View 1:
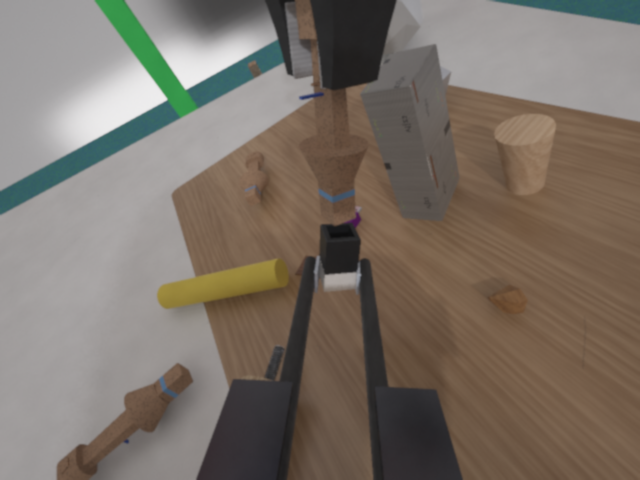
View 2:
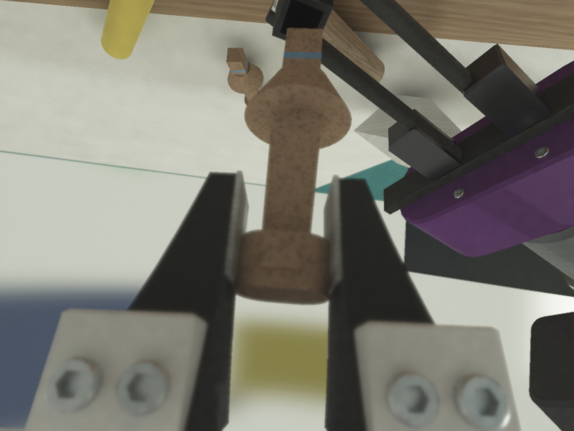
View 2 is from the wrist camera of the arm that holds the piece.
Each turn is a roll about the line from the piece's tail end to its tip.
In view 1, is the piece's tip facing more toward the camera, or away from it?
Away

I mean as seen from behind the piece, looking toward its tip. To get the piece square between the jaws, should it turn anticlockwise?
No

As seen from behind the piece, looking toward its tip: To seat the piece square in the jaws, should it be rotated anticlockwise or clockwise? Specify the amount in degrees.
3 deg clockwise
